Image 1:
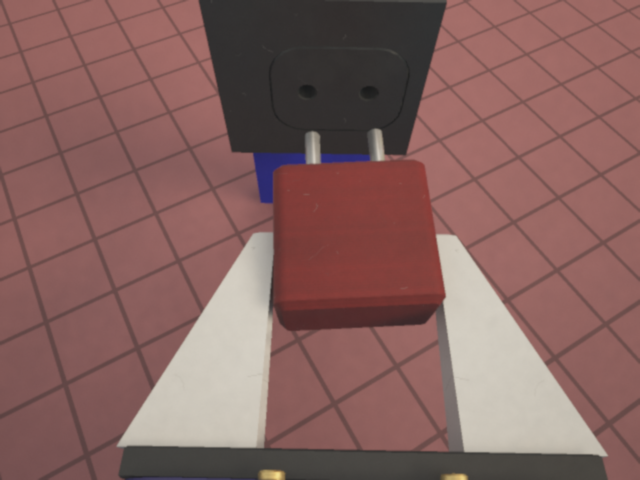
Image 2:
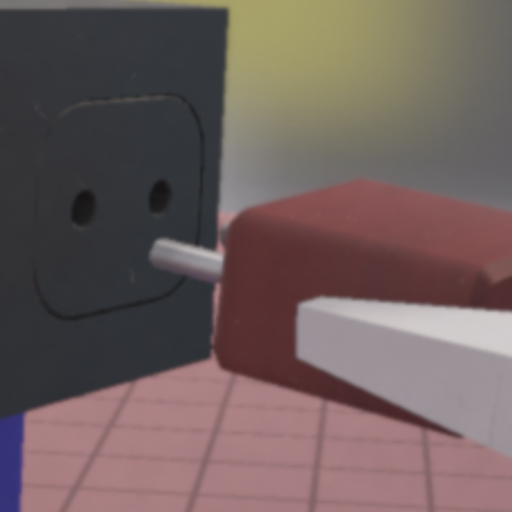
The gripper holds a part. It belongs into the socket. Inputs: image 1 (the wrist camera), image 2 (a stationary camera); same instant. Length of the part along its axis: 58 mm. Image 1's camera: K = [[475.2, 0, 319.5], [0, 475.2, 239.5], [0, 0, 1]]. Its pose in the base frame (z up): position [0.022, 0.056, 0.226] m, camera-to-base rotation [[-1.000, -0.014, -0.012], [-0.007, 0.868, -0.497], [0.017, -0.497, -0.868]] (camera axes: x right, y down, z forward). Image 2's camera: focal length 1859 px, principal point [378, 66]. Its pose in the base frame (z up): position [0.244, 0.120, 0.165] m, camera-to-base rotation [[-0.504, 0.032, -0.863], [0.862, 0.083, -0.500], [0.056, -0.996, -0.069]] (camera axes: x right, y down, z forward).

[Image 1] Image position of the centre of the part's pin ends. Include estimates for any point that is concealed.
[343, 133]

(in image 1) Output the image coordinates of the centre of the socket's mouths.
[338, 93]

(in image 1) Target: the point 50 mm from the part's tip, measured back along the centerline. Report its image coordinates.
[355, 289]

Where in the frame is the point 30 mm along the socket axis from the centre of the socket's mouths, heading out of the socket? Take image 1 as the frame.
[339, 170]

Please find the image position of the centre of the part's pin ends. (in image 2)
[191, 242]

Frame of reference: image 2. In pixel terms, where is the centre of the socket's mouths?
[123, 203]

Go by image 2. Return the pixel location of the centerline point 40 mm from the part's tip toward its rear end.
[424, 302]

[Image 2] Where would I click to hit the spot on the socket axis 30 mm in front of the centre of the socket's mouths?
[285, 228]

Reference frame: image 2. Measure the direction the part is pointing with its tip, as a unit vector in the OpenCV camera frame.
[-0.88, -0.17, 0.44]

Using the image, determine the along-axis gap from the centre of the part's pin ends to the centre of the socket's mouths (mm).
12.2 mm

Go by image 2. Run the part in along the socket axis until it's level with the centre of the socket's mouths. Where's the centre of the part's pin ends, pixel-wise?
[128, 232]

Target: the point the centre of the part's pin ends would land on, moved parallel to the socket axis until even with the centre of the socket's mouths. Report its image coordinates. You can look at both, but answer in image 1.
[342, 104]

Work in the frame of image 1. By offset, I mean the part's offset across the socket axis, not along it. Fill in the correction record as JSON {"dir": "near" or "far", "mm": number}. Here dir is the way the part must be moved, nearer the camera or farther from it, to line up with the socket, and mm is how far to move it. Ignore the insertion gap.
{"dir": "near", "mm": 4.8}

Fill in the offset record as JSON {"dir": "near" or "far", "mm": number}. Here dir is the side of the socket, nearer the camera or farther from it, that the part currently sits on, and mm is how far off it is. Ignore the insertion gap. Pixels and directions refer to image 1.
{"dir": "far", "mm": 4.8}

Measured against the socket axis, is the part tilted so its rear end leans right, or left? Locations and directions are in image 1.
Right

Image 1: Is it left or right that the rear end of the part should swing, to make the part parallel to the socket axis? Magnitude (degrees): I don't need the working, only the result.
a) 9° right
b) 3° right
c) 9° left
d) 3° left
d

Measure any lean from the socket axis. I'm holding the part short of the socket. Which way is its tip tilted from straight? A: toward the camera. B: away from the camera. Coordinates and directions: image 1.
A

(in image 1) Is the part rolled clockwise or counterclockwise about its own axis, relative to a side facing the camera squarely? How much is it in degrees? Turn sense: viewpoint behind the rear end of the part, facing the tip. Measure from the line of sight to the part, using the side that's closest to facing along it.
Clockwise, 5°

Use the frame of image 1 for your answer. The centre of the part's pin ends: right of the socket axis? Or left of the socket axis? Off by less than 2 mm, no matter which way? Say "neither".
neither

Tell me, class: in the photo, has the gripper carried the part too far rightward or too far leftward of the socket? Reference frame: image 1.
It has carried it too far rightward.

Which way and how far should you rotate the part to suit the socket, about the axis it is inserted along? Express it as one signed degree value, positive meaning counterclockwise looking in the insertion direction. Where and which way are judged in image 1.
-2°
